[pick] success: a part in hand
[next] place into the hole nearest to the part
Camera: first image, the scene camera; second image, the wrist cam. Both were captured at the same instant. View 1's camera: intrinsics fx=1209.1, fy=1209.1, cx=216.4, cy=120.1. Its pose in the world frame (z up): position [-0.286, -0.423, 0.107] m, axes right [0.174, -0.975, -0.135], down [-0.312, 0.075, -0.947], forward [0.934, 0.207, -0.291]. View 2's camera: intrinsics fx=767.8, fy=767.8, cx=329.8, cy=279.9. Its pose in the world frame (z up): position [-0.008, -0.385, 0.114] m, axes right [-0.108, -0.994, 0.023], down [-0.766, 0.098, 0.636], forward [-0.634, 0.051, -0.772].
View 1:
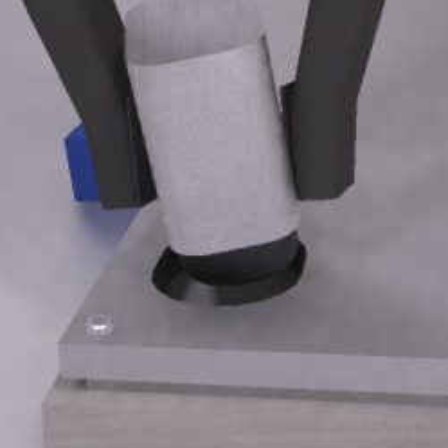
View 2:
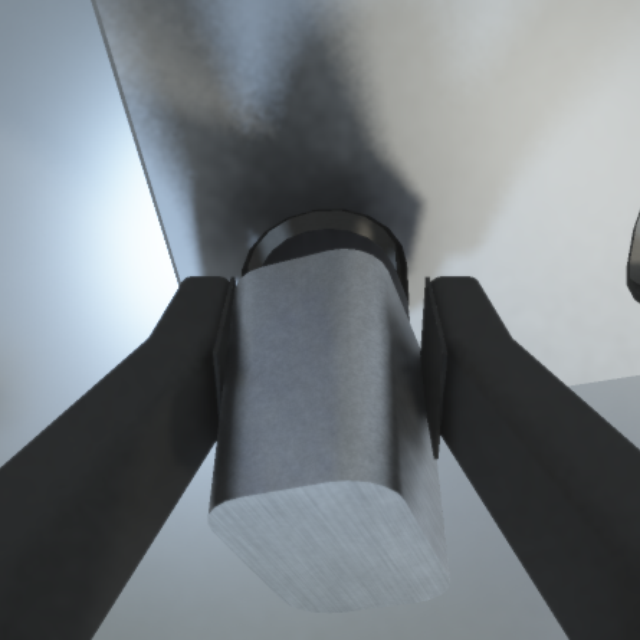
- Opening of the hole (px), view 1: [230, 263]
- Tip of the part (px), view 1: [239, 246]
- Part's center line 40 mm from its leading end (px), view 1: [196, 43]
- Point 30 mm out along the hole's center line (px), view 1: [221, 104]
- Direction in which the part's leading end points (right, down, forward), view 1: [0.19, 0.90, 0.39]
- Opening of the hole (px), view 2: [327, 295]
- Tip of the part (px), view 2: [335, 290]
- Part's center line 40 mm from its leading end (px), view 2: [337, 526]
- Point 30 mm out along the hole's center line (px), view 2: [350, 438]
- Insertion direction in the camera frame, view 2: [-0.11, -0.63, 0.77]
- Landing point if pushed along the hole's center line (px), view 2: [334, 281]
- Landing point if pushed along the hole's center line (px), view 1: [239, 257]

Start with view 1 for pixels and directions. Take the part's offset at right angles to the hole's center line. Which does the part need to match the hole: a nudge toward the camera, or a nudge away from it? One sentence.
It needs a nudge toward the camera.

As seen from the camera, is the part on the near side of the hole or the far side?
far

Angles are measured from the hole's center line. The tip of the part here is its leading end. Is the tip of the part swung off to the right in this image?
Yes.

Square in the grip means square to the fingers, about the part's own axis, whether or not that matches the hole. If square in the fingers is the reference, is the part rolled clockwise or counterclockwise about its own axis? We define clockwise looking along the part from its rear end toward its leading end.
Counterclockwise

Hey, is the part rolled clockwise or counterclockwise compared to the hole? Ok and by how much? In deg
Counterclockwise, 13.2 degrees

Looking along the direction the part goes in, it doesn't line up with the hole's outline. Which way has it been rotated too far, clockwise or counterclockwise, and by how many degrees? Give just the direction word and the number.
counterclockwise 13.2

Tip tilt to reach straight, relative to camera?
5.6° toward the camera.

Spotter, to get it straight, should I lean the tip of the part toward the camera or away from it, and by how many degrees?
Toward the camera, 5.6°
